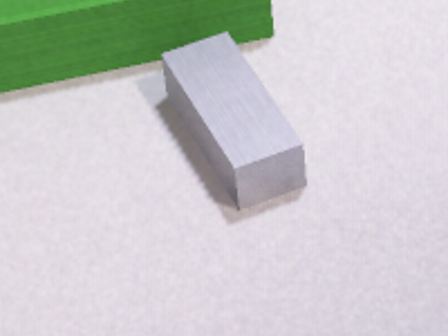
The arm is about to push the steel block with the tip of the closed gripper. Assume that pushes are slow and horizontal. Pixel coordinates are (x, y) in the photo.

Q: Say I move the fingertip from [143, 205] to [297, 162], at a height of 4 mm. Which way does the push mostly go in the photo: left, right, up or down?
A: right

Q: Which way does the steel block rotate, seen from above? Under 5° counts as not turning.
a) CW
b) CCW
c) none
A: b
